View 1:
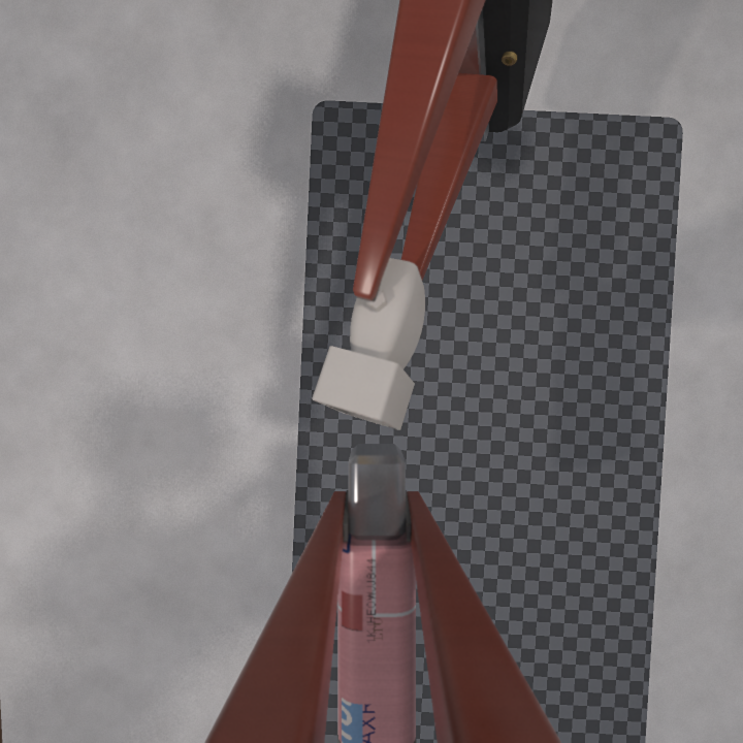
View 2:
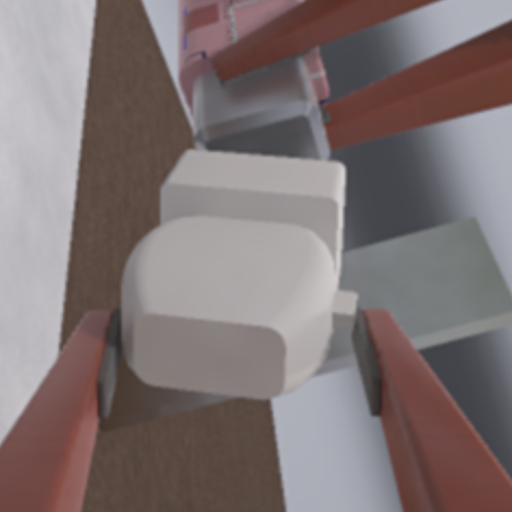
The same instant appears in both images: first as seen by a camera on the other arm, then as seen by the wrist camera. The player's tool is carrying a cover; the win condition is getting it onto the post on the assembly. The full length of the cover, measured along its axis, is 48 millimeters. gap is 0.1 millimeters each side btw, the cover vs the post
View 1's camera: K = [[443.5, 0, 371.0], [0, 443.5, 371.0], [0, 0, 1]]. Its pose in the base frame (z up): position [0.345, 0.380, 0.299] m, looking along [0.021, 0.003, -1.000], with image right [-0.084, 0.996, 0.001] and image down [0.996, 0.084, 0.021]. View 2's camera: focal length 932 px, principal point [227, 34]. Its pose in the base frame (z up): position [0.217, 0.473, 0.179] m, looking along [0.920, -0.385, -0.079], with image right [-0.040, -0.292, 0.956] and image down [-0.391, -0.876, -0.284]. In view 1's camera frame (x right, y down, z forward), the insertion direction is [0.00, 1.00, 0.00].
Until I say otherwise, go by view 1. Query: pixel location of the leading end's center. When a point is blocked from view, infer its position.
[359, 416]

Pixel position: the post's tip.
[376, 449]

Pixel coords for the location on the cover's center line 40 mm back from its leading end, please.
[397, 297]

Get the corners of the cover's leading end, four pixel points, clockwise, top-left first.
[309, 398], [380, 420], [401, 431], [342, 413]

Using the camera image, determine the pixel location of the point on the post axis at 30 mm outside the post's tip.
[376, 349]

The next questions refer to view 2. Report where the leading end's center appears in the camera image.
[261, 210]

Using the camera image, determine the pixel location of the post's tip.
[263, 153]

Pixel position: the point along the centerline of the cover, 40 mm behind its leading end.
[219, 325]

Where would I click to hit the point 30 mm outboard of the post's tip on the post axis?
[278, 261]

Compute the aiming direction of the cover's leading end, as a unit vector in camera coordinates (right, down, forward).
[0.18, -0.23, 0.96]

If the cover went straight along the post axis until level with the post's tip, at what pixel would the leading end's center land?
[257, 178]

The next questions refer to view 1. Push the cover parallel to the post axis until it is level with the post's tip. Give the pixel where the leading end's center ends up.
[359, 447]

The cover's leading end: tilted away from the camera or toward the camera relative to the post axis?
toward

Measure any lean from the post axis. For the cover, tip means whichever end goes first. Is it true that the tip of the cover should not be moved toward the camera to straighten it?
Yes

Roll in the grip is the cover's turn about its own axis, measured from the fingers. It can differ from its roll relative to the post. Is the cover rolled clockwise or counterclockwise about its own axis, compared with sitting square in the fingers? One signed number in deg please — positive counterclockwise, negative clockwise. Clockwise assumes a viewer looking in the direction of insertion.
-1

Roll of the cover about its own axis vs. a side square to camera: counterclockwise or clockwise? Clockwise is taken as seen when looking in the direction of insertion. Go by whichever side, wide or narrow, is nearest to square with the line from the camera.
clockwise

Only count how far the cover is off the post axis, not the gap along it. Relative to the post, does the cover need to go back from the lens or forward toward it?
Forward toward the lens, 2.7 mm.

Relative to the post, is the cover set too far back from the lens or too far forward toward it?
Too far back from the lens, 2.7 mm.

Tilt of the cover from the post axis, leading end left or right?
left

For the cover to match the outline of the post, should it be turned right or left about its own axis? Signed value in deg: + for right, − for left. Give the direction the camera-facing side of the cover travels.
17

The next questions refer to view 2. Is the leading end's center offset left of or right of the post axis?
left
